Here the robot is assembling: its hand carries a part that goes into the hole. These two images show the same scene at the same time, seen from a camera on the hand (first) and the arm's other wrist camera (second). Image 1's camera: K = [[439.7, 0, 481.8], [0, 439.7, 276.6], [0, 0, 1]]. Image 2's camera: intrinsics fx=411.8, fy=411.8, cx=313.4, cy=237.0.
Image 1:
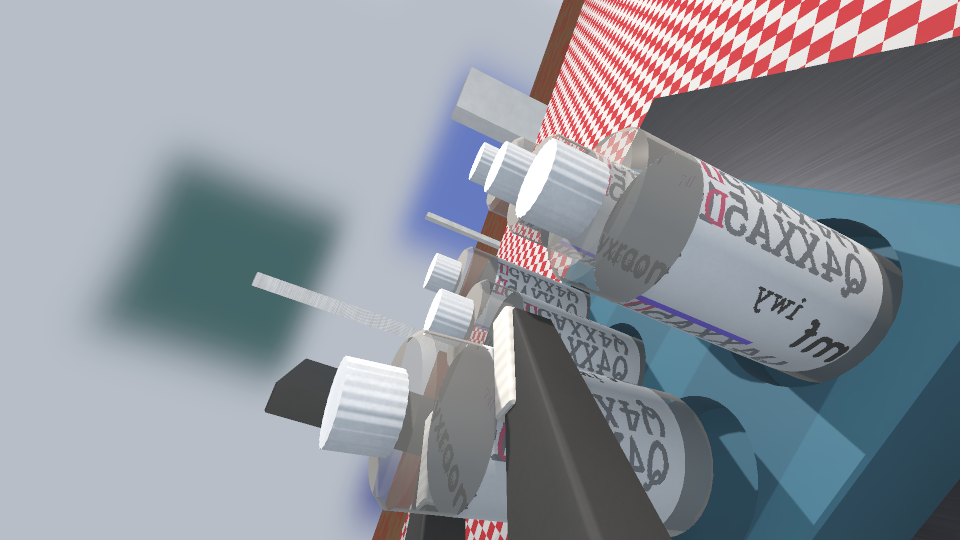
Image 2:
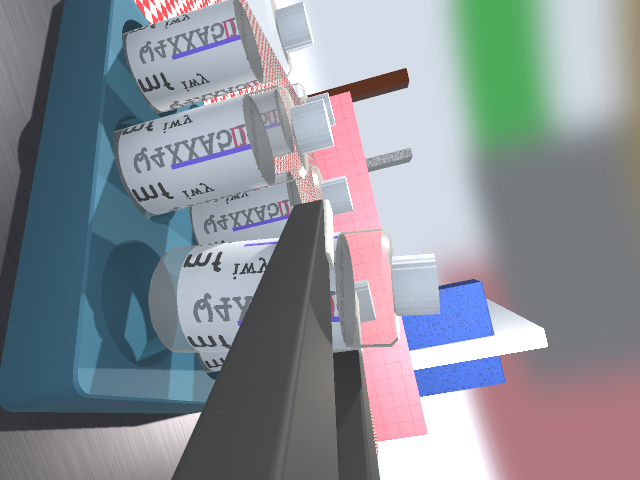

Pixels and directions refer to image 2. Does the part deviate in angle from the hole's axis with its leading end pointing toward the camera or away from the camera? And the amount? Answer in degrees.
Away, 4.6°
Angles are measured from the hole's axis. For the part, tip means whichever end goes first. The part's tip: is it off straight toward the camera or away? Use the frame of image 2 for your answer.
Away, by 4.6°.
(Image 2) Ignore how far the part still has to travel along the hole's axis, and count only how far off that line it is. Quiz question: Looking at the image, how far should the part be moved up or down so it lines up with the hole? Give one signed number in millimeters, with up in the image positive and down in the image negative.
+1.5 mm
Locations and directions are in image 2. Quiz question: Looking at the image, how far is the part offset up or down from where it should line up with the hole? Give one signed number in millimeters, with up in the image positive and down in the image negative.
-1.5 mm
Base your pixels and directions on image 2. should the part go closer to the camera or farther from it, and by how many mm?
closer to the camera, 1.5 mm
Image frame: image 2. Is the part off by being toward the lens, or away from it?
Away from the lens, 1.5 mm.
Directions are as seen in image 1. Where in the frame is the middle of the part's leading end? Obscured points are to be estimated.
(659, 460)
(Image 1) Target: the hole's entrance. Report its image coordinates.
(686, 474)
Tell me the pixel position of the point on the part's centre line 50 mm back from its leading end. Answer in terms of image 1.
(490, 429)
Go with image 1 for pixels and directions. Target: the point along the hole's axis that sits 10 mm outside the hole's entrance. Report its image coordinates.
(656, 465)
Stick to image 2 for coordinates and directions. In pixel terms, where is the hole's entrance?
(144, 301)
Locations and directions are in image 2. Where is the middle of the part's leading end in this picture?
(177, 299)
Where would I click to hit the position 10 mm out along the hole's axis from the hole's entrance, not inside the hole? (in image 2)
(172, 295)
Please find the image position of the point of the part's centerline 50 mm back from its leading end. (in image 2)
(321, 290)
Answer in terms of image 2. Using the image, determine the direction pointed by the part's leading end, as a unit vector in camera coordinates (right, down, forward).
[-0.97, 0.09, 0.23]
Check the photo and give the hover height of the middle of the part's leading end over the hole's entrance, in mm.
10.7 mm
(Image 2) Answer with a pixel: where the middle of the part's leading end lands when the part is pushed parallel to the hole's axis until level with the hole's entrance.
(148, 305)
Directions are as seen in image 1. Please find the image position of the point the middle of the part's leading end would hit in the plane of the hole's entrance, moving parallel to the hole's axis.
(692, 471)
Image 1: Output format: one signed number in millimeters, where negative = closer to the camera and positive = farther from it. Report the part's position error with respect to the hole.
-1.7
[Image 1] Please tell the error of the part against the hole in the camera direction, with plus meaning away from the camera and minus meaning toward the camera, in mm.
-1.7 mm
